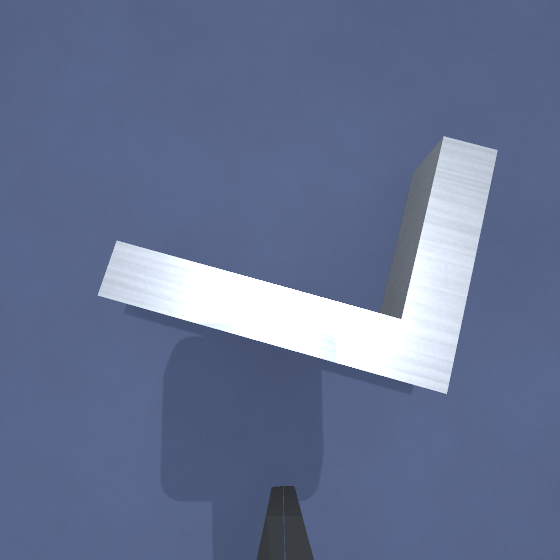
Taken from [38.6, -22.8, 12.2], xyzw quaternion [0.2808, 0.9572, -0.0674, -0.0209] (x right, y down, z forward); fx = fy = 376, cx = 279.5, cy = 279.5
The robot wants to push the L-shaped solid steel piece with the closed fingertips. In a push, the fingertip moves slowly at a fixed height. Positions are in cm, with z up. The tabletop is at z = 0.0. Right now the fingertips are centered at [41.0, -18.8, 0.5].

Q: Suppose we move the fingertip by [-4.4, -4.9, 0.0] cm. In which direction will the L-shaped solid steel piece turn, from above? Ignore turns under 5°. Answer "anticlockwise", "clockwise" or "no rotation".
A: clockwise
